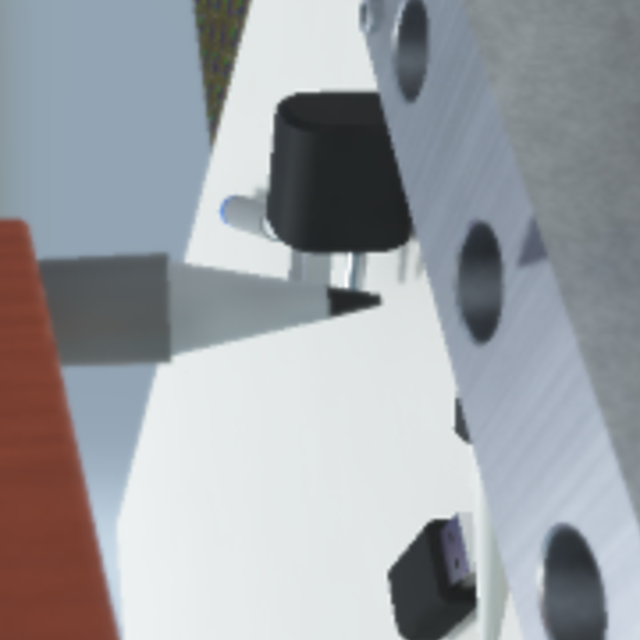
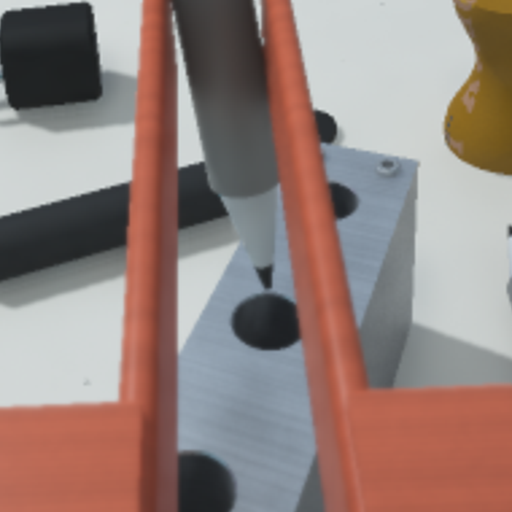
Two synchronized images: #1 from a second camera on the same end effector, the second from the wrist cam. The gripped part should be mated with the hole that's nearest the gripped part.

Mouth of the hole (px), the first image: (477, 282)
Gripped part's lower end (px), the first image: (380, 300)
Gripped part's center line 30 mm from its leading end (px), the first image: (93, 311)
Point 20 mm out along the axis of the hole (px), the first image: (285, 284)
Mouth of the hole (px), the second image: (269, 320)
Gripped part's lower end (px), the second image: (267, 287)
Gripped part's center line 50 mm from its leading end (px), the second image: (215, 16)
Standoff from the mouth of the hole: 0.0108 m
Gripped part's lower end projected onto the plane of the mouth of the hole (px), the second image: (270, 334)
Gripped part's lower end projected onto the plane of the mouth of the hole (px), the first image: (488, 298)
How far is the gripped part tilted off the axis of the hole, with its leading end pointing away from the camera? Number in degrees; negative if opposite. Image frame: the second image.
-7
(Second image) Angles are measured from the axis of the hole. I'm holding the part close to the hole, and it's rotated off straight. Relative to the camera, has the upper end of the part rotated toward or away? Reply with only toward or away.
away
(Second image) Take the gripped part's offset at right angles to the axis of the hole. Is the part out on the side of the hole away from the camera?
No
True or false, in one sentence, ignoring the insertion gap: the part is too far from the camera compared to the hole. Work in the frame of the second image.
False, it is not too far from the camera.
